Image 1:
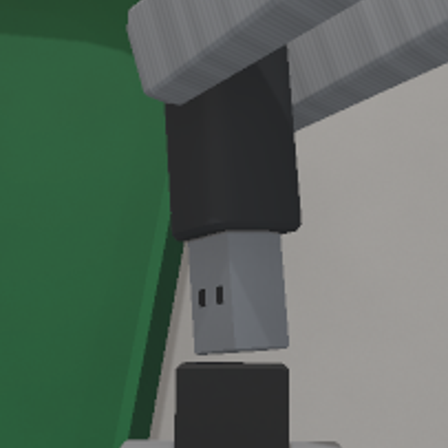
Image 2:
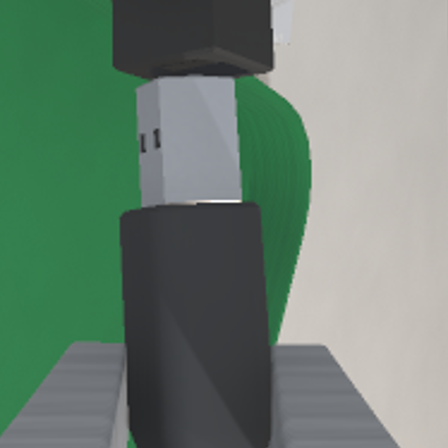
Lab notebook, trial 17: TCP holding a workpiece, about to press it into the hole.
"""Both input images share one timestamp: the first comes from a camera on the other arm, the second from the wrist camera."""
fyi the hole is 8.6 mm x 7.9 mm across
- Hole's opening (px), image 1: [232, 363]
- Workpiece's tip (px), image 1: [244, 351]
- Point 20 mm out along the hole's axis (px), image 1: [235, 169]
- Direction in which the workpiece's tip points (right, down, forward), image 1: [0.07, 0.97, -0.21]
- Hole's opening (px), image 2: [194, 71]
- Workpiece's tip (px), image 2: [181, 82]
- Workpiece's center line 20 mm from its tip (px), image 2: [193, 293]
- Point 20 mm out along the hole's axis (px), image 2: [201, 280]
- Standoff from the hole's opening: 1.2 mm
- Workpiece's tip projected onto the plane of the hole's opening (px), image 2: [181, 70]
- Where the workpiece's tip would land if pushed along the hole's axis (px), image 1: [244, 363]
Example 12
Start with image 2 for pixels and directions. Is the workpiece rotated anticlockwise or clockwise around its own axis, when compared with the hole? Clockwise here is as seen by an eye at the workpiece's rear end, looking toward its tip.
Anticlockwise
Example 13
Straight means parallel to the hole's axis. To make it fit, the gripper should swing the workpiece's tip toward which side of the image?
Right
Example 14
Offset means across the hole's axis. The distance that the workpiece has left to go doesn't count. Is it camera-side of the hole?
Yes.
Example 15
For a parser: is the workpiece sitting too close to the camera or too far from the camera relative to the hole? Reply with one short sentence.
It is too close to the camera.
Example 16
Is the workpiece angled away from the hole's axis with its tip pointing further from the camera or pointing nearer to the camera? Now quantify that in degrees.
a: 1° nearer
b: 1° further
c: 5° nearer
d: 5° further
c
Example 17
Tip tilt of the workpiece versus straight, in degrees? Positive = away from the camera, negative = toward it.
-5°
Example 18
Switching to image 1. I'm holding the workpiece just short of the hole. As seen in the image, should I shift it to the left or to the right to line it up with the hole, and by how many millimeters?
To the left, 1.2 mm
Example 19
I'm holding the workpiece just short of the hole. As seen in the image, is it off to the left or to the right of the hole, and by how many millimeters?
To the right, 1.2 mm
